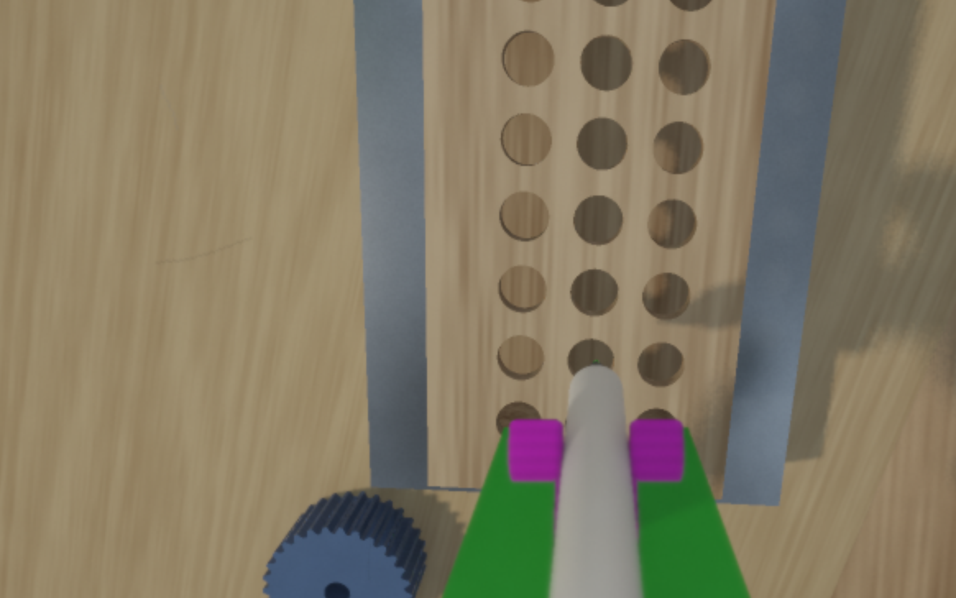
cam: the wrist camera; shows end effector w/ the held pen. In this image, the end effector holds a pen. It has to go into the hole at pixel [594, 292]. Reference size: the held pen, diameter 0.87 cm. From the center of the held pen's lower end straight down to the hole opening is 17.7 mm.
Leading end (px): [596, 362]
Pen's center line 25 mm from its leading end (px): [596, 412]
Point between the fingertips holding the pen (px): [596, 433]
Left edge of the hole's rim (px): [570, 292]
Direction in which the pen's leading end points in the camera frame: [0.00, -0.30, 0.95]
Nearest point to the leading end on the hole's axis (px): [594, 315]
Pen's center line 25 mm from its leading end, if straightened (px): [596, 412]
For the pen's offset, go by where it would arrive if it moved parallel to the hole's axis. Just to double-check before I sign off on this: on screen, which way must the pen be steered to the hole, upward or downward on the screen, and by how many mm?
Upward, 8.7 mm
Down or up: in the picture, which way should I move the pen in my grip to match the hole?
up
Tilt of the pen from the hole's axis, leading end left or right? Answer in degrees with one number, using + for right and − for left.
0
